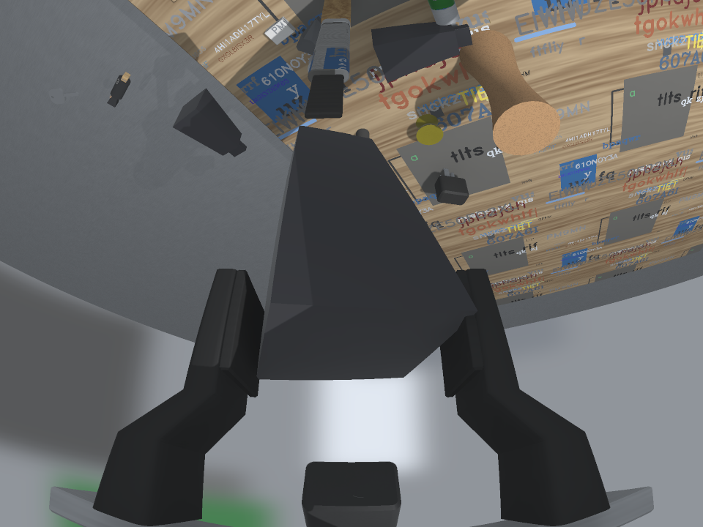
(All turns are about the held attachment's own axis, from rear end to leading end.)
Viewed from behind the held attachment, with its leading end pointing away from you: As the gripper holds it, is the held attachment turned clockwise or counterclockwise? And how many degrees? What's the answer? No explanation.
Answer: 17° clockwise

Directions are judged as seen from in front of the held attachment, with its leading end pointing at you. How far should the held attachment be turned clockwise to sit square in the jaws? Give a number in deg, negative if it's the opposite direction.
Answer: +17
